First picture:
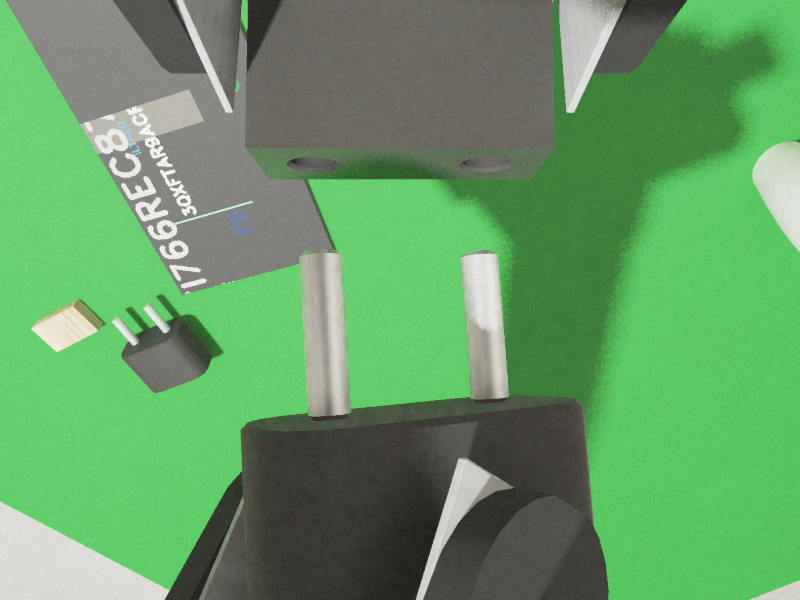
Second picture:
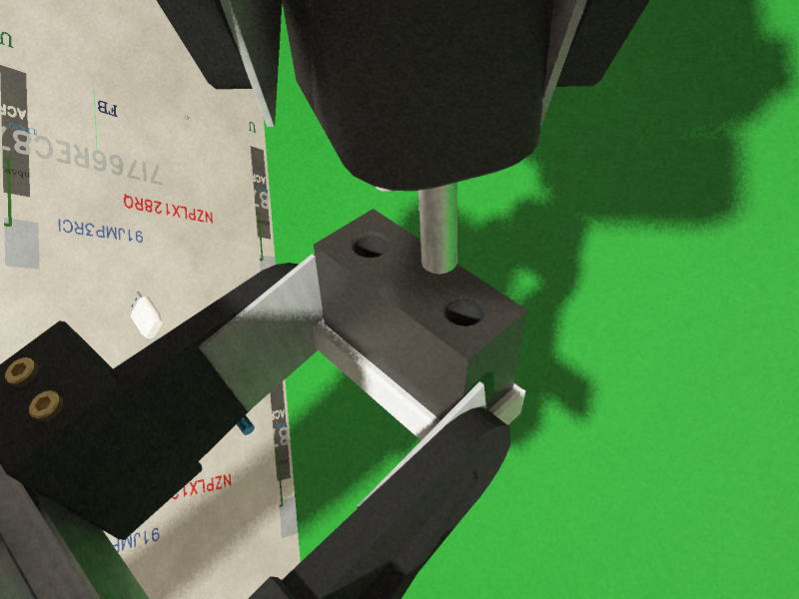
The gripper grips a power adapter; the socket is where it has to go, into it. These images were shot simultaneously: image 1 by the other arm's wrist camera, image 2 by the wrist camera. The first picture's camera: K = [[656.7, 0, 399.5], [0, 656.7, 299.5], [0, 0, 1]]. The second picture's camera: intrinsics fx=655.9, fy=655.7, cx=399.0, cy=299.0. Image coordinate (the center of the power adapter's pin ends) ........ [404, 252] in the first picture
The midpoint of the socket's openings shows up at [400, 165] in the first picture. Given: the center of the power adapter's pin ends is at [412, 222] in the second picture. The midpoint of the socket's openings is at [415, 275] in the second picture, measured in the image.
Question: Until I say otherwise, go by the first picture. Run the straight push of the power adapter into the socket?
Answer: Not yet. Tilt the power adapter's tail end 4 deg left, pivoting on its tip. Twist it 24 deg counterclockwise, as seen from its tail end. Then push it straight in.

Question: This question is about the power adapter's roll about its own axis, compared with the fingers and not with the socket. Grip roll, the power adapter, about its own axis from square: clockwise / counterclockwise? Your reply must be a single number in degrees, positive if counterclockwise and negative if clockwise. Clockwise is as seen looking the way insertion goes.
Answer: 20

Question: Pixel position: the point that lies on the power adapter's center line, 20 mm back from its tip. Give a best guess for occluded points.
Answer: [416, 437]

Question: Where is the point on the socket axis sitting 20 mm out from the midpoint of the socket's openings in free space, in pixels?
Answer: [400, 346]

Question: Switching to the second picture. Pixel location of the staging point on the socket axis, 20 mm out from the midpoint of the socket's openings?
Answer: [416, 158]

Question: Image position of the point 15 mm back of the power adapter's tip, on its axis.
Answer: [406, 120]

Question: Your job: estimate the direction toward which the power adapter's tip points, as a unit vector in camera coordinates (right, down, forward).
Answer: [0.06, 0.72, 0.69]

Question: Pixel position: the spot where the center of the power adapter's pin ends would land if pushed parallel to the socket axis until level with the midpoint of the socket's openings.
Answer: [412, 274]

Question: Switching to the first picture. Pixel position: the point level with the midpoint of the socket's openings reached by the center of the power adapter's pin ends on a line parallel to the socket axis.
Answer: [403, 164]
